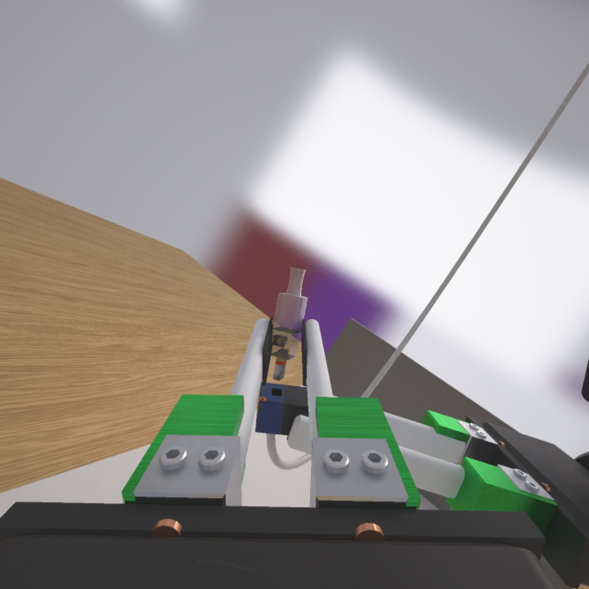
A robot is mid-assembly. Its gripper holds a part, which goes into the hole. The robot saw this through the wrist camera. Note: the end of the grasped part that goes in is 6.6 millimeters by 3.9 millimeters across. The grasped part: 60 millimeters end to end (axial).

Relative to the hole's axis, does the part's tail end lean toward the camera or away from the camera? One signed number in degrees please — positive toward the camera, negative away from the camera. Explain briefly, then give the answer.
If it were straight, the part would be seen about 66° from end-on
It's seen about 72° from end-on
Its tail end leans 72 - 66 = 6° away from the camera, so its tip points toward the camera
So: -6

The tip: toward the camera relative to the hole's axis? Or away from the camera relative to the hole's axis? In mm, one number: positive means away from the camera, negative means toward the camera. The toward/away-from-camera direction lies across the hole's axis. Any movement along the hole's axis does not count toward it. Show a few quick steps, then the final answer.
Tip at (278, 378), hole at (276, 392)
Gap along the axis ≈ 3.8 mm
Pushed straight in, it lands at (277, 385)
Its miss has a component of 6.8 px away from the camera
Scale that way ≈ 0.86 px/mm
Offset = 6.8 / 0.86 = 7.9 mm
So: 7.9

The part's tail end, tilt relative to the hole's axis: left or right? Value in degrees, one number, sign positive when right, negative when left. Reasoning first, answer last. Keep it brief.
Tip at (278, 378)
50 mm back along its center line: (295, 286)
If it were straight, that would be at (292, 286)
The difference has a component of 2.6 px right
At about 1.93 px/mm, that's 2.6 / 1.93 = 1.3 mm
Its tail end leans asin(1.3 / 50) = 1° that way, so its tip points left
So: 1

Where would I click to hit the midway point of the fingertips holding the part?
(287, 331)

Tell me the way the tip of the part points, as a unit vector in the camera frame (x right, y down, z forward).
[-0.18, 0.98, 0.05]

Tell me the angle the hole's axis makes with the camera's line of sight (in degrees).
64

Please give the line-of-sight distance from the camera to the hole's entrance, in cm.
17.5 cm

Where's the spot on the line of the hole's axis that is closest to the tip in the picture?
(277, 385)

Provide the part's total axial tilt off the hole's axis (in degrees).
6
